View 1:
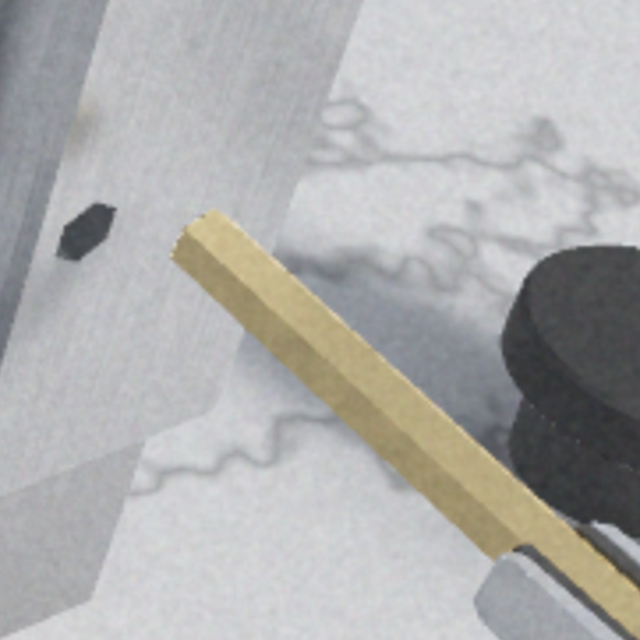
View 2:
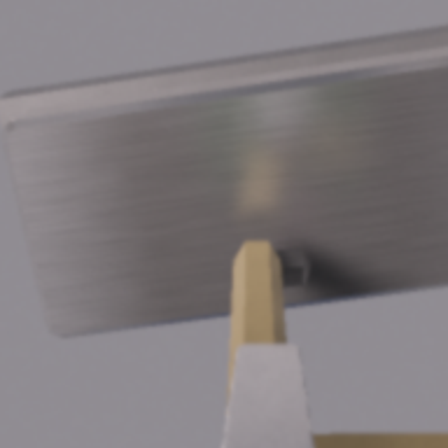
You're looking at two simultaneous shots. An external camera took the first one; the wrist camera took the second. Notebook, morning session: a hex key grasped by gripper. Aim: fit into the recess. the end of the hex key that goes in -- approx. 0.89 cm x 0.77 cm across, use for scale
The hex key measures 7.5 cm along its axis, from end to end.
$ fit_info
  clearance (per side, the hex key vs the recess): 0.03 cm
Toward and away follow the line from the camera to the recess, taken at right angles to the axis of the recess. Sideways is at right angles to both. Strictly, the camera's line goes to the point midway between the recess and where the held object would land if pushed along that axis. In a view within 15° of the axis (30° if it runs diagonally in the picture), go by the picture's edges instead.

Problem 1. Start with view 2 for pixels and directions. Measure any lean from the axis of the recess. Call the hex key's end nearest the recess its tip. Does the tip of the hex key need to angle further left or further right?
Further right
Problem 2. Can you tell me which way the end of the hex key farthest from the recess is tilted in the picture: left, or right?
Right
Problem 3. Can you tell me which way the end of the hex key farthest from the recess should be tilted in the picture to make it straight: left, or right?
Left
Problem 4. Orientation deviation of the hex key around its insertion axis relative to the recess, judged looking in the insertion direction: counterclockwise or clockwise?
clockwise
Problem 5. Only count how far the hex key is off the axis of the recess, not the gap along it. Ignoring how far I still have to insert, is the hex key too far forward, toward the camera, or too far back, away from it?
It's too far forward.
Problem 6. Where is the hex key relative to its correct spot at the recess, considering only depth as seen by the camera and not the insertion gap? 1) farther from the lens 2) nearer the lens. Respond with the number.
2
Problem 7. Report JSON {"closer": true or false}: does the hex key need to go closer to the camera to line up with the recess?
{"closer": false}
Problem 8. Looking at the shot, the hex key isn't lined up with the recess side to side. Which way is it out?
Left
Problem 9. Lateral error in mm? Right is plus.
-6.4 mm
